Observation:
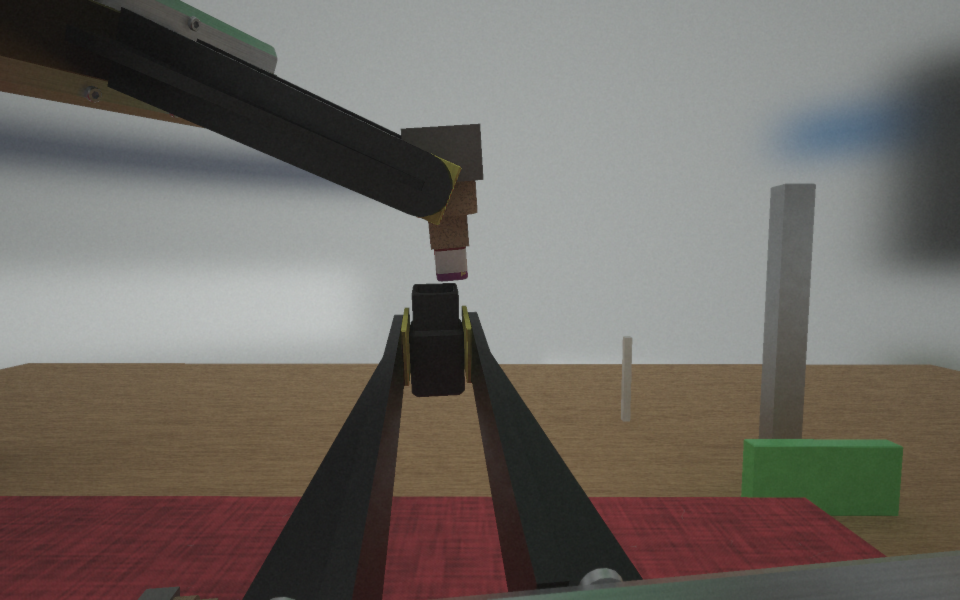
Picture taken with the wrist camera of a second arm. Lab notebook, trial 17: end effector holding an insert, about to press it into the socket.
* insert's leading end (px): [451, 276]
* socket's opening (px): [435, 288]
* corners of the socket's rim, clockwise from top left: [417, 284], [452, 283], [454, 291], [415, 293]
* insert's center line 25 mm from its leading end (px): [446, 206]
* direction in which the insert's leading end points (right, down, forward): [0.06, 0.95, 0.31]
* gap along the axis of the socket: 2.0 mm
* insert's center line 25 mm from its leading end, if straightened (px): [450, 206]
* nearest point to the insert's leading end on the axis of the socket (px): [434, 282]
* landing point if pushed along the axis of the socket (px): [452, 282]
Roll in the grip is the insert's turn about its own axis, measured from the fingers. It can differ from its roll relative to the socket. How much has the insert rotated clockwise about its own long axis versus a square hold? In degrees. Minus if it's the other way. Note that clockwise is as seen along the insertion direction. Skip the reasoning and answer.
-17
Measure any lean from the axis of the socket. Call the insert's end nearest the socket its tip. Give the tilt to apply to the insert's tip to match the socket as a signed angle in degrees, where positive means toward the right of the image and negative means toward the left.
-3°
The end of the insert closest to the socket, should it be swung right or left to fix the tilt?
It should be swung left.
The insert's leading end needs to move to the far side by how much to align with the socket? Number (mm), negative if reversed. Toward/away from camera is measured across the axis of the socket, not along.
-8.3
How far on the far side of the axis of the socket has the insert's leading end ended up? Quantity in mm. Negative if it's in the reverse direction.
+8.3
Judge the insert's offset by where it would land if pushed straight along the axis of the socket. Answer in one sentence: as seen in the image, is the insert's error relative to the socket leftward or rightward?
Its error is rightward.
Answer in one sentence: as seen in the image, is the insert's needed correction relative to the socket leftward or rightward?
Its needed correction is leftward.
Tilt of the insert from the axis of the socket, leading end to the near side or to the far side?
far side
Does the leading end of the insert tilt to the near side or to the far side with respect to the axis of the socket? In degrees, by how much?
3° to the far side
